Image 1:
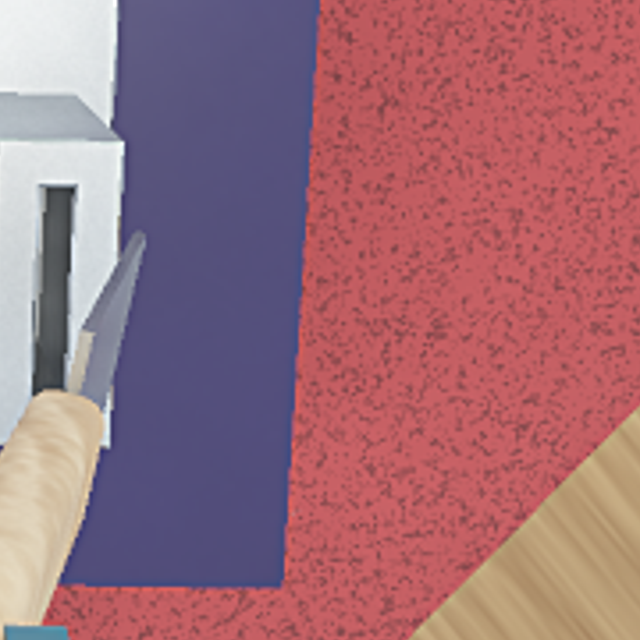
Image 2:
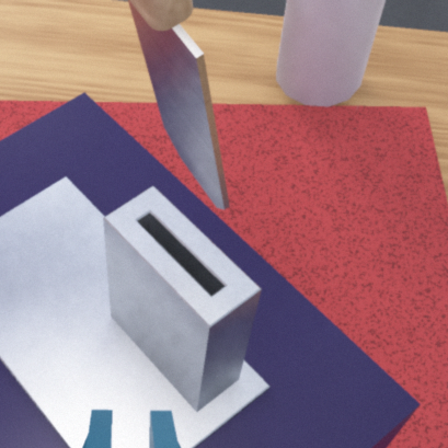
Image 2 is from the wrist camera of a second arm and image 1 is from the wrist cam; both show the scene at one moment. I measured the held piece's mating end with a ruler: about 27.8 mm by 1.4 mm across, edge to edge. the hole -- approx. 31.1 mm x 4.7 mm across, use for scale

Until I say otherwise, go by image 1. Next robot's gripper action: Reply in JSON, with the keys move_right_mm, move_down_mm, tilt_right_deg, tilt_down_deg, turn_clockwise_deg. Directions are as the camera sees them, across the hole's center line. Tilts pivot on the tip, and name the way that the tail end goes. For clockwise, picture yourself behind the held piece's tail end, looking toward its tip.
{"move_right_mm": -6.7, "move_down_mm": 1.3, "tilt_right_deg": 14, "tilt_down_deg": 0, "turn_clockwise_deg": -10}
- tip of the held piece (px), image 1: [123, 322]
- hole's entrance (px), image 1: [53, 295]
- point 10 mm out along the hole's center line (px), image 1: [60, 310]
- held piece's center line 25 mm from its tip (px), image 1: [100, 368]
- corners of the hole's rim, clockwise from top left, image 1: [41, 187], [74, 187], [64, 402], [32, 401]
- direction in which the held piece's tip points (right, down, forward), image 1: [0.20, -0.17, 0.96]
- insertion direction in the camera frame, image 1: [-0.04, -0.17, 0.99]
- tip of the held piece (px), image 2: [199, 181]
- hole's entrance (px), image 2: [179, 251]
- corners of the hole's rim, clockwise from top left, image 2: [136, 219], [149, 211], [225, 285], [211, 294]
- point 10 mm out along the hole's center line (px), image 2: [181, 230]
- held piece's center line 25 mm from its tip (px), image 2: [186, 126]
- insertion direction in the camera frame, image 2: [0.03, 0.54, 0.84]
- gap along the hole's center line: 23.2 mm
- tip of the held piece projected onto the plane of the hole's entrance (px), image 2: [194, 235]
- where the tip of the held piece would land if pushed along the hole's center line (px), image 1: [100, 286]
